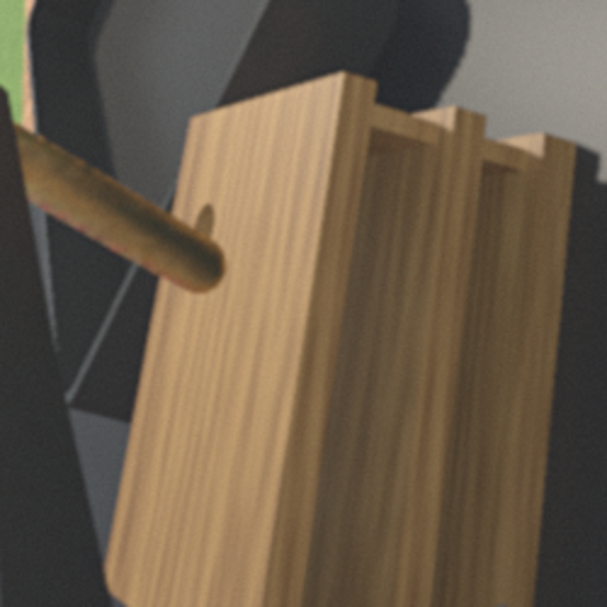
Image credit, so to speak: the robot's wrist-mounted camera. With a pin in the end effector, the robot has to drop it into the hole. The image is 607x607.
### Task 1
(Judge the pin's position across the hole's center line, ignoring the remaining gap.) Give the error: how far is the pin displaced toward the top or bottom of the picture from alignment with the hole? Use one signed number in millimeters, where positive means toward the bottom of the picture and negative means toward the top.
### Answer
+5.5 mm
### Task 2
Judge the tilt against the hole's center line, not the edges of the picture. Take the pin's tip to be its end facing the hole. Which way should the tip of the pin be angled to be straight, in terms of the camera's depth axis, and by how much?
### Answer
Toward the camera, 15°
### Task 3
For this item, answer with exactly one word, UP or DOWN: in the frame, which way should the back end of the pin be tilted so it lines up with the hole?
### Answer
DOWN
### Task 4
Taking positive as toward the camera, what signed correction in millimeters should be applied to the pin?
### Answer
-42.9 mm
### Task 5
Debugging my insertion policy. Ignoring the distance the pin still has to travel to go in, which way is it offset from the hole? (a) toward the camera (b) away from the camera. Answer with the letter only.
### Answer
a
